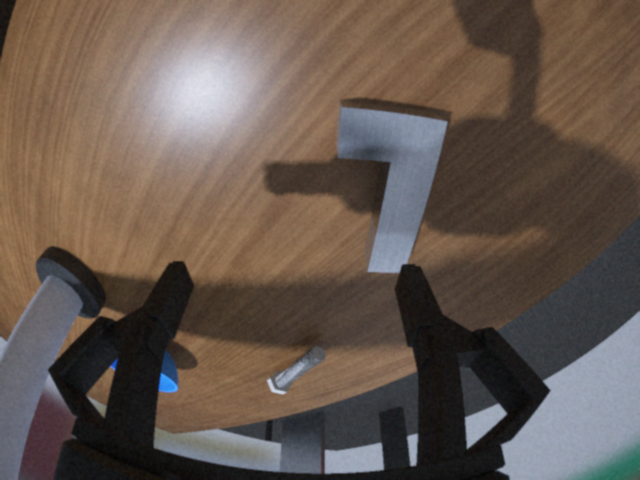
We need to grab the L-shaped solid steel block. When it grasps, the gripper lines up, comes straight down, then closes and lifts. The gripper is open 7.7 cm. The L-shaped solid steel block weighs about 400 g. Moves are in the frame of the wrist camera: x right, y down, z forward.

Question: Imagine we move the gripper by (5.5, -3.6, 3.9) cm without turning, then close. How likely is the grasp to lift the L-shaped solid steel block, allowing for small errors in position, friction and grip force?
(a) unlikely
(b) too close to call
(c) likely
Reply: c

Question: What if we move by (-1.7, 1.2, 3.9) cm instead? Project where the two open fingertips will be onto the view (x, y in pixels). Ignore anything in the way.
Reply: (196, 286) and (342, 290)

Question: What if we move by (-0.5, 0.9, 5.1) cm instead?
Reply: (223, 278) and (363, 280)
